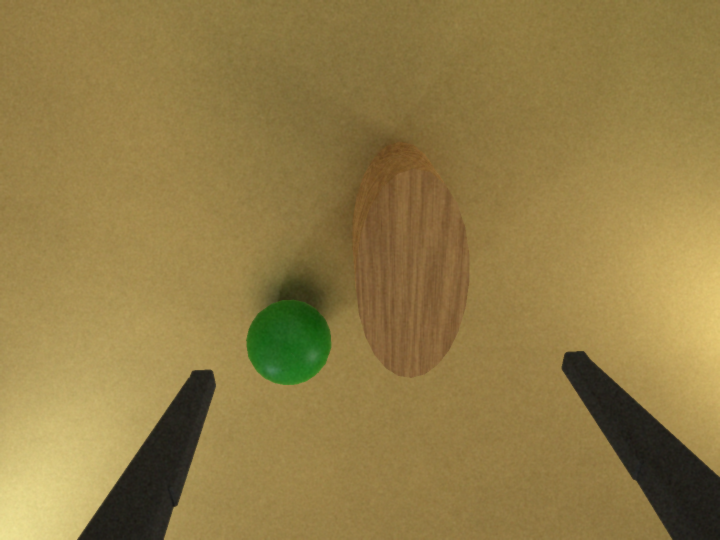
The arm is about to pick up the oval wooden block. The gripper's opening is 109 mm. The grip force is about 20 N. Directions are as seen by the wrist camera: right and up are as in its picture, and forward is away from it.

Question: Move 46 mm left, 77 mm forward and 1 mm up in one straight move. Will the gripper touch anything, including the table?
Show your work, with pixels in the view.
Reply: Path of the gripper's tip: [390, 368] to [283, 333]
Height above the table: 80 mm to 9 mm
After 51 mm, a finger hits the oval wooden block at [457, 332].
Answer: Yes
